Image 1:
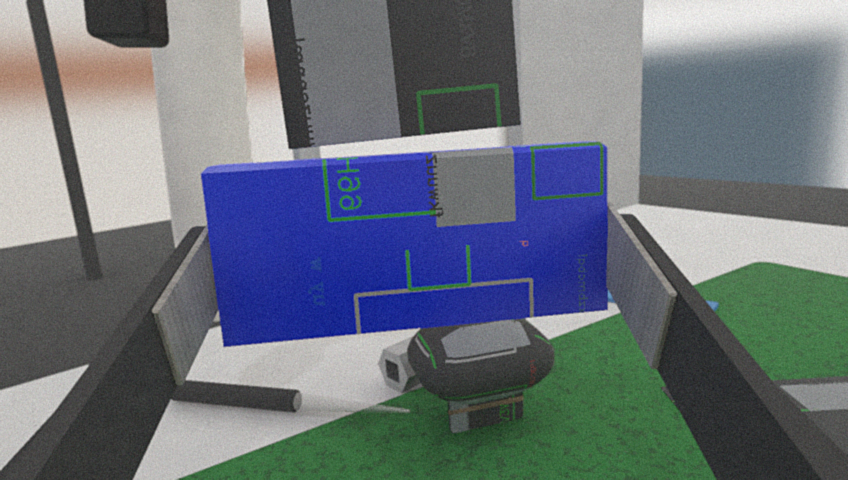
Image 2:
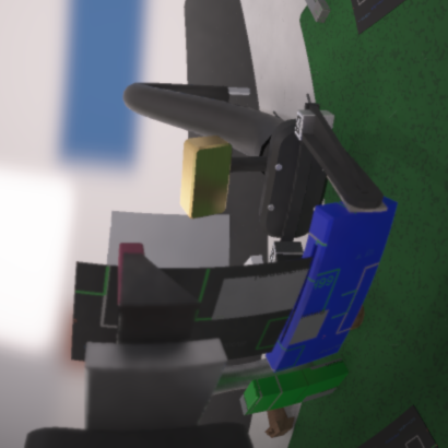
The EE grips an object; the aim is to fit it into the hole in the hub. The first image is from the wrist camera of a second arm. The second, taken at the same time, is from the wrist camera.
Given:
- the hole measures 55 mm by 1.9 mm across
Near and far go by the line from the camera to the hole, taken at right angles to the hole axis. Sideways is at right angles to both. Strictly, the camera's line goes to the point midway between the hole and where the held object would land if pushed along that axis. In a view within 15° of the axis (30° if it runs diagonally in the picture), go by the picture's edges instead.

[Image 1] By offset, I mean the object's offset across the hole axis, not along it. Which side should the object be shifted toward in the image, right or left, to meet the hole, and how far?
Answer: Left, 2.4 mm

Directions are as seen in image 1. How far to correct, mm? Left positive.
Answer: 2.4 mm

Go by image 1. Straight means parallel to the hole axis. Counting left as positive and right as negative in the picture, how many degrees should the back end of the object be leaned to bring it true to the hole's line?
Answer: -2°

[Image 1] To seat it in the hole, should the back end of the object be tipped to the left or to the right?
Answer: right

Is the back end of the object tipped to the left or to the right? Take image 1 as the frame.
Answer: left

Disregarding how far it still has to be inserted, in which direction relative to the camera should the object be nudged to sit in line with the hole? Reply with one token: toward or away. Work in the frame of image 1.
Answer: toward

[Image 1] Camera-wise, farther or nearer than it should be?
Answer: Farther
